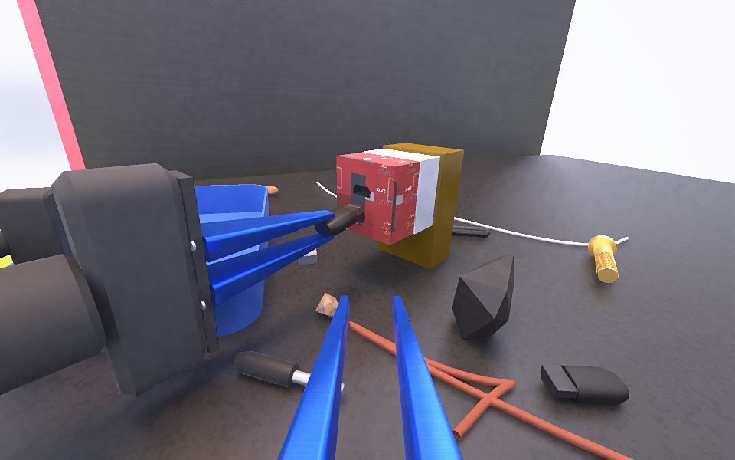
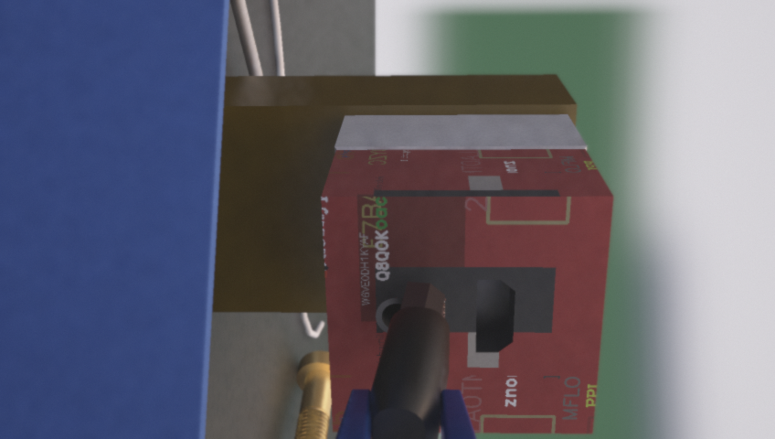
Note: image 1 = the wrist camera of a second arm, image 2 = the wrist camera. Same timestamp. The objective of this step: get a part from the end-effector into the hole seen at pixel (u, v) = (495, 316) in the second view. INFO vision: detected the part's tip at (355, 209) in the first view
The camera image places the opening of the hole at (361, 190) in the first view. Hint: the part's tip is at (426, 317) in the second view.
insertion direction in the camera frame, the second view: [0.03, -0.37, 0.93]
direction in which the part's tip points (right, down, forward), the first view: [0.58, -0.40, 0.71]
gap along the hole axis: 4.4 mm
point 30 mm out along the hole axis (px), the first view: (334, 197)
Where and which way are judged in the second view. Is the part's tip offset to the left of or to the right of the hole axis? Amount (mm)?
15.2 mm left
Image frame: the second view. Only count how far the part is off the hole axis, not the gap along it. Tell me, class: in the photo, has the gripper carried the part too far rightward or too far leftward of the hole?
It has carried it too far leftward.
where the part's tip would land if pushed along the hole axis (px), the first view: (359, 208)
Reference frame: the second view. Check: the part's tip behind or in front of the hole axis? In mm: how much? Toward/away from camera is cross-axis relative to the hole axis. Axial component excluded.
3.6 mm in front
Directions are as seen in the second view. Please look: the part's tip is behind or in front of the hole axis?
in front
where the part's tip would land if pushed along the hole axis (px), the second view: (426, 308)
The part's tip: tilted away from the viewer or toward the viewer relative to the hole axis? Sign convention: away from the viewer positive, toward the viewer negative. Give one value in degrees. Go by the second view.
-5.0
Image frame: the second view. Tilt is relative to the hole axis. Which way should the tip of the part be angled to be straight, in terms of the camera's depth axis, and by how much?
Away from the camera, 5.0°
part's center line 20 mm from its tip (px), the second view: (414, 374)
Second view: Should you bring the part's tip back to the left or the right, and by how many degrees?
The left, 7.7°
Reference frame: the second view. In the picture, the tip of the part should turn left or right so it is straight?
left
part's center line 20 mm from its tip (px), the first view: (339, 218)
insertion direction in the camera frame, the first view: [0.66, -0.26, 0.71]
